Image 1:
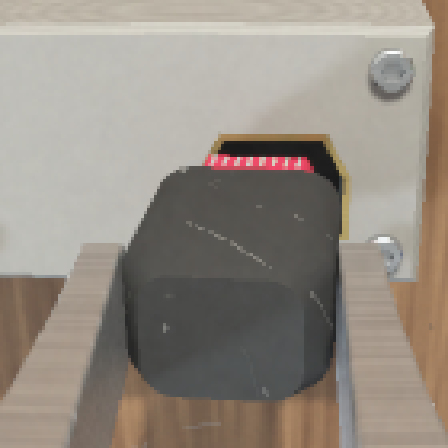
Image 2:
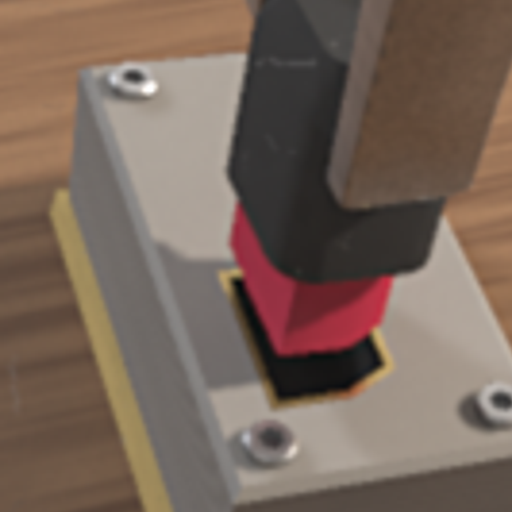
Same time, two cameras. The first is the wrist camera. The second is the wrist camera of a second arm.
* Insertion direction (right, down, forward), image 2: [-0.15, 0.67, 0.73]
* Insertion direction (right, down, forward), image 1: [0.00, -0.43, 0.90]

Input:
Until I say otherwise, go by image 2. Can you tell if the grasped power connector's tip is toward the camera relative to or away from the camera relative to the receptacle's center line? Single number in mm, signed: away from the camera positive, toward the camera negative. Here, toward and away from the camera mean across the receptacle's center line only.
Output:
1.6

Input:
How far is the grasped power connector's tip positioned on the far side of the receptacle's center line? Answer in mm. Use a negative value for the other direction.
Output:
1.6
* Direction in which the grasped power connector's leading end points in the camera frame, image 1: [0.08, -0.38, 0.92]

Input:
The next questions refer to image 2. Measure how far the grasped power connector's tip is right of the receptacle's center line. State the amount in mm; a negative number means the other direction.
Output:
-1.2

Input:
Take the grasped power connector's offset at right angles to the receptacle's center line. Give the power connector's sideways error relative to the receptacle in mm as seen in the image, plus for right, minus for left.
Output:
-1.2 mm
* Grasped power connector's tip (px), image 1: [258, 203]
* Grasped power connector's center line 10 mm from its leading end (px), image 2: [323, 225]
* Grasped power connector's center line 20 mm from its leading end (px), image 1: [240, 267]
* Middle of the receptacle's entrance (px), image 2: [310, 330]
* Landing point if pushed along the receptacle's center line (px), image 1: [258, 190]

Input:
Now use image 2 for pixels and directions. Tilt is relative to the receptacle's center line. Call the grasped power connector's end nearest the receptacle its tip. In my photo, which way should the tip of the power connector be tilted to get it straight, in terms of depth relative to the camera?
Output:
Away from the camera
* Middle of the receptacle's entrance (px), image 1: [273, 188]
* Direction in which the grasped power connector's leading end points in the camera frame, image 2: [-0.17, 0.73, 0.66]
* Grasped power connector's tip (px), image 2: [307, 293]

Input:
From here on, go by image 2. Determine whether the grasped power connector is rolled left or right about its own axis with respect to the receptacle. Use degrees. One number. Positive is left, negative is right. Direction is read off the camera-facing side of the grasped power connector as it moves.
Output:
-1
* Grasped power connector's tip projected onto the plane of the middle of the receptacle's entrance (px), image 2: [302, 317]

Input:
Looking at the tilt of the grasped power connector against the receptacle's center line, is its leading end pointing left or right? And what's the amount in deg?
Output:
1° left

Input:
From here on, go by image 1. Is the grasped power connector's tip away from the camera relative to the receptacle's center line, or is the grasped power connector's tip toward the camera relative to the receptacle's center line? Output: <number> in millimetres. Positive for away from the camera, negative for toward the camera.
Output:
0.4

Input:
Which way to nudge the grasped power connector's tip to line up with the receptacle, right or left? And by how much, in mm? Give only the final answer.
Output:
2.0 mm right

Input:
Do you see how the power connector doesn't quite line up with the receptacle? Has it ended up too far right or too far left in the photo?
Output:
It's ended up too far left.
